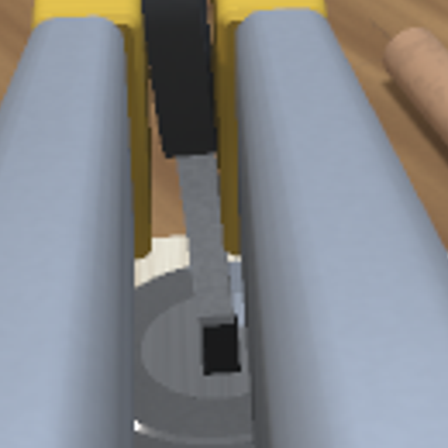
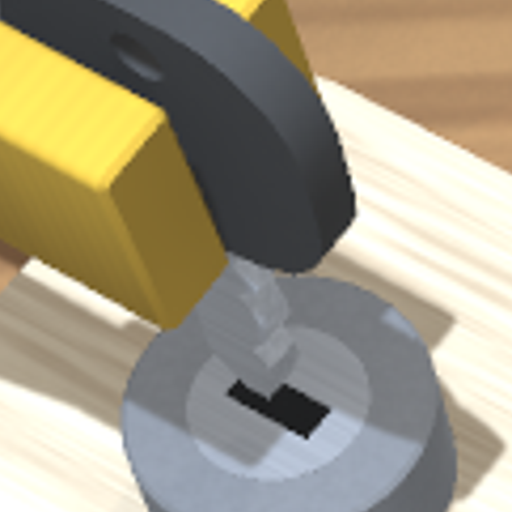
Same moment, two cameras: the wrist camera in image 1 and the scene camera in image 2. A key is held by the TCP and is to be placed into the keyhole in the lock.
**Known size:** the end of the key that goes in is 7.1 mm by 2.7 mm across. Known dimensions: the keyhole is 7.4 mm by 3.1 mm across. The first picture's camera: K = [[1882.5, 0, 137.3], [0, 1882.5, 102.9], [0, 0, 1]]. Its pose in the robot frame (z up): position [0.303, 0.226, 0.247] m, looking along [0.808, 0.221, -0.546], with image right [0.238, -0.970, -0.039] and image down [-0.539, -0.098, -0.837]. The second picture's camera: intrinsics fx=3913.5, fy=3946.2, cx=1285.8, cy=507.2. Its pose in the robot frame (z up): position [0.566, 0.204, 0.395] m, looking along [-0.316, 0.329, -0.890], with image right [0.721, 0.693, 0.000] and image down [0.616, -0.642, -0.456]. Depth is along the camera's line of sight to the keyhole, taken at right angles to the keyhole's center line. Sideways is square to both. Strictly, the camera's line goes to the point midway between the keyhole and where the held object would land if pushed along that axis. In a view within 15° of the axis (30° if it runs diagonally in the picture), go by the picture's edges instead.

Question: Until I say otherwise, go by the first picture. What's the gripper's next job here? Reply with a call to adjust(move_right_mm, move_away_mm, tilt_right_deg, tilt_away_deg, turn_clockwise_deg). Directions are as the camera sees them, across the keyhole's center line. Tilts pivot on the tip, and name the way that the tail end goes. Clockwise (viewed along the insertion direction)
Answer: adjust(0.0, 0.1, 0, 0, 0)
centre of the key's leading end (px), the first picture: (216, 316)
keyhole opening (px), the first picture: (220, 344)
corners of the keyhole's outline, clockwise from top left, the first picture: (200, 316), (236, 313), (241, 372), (203, 376)
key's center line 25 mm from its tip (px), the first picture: (184, 54)
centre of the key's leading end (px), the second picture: (269, 378)
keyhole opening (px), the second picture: (278, 402)
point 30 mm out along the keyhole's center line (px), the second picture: (194, 156)
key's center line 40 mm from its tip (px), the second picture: (153, 29)
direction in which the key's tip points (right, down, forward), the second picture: [-0.04, 0.52, 0.86]
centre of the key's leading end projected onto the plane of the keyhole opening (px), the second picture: (277, 401)
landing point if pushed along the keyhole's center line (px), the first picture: (220, 345)

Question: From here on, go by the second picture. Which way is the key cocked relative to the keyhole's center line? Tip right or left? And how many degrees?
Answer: 0°
